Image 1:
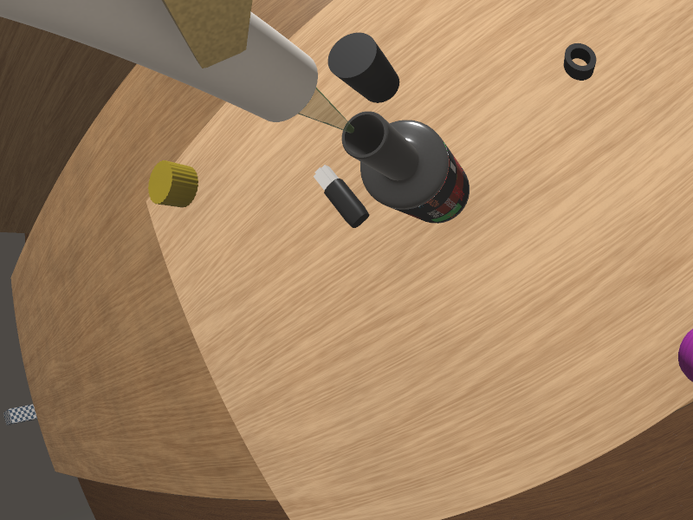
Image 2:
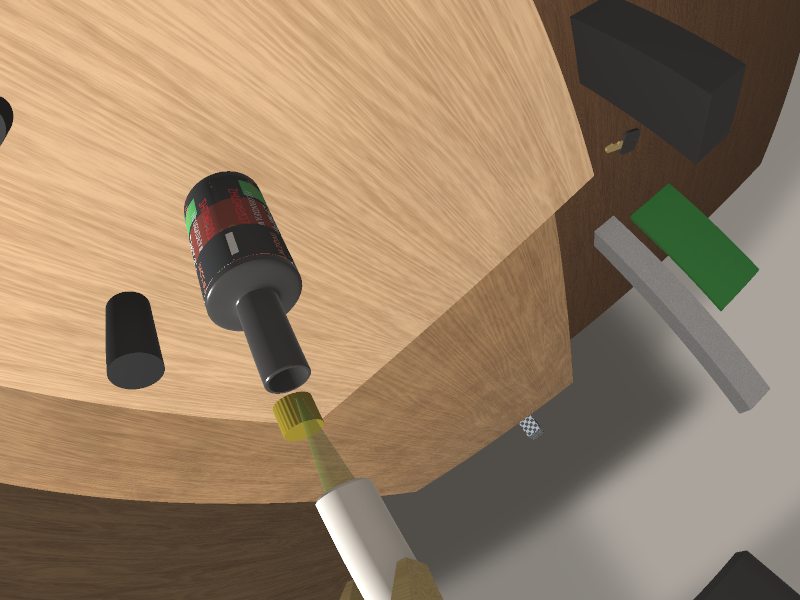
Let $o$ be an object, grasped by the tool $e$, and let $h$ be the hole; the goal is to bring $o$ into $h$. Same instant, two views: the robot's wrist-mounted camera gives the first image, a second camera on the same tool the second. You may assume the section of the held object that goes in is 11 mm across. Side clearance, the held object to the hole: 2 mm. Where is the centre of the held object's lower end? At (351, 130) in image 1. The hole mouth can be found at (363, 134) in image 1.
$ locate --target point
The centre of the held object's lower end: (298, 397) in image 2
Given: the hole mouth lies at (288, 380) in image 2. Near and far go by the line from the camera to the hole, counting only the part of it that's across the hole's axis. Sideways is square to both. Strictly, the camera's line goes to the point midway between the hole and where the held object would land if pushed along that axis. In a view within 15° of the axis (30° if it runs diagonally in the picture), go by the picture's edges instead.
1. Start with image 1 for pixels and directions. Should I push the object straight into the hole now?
Yes. It's lined up and straight, so slide it straight in.
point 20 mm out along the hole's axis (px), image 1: (336, 114)
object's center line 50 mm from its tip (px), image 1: (251, 66)
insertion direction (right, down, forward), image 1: [0.46, 0.01, 0.89]
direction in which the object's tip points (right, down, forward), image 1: [0.46, 0.00, 0.89]
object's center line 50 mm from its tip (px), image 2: (362, 528)
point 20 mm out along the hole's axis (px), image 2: (309, 428)
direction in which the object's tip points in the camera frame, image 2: [-0.48, -0.71, 0.52]
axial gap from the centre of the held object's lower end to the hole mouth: 7 mm
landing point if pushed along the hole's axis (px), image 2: (290, 380)
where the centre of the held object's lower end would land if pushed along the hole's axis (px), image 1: (360, 136)
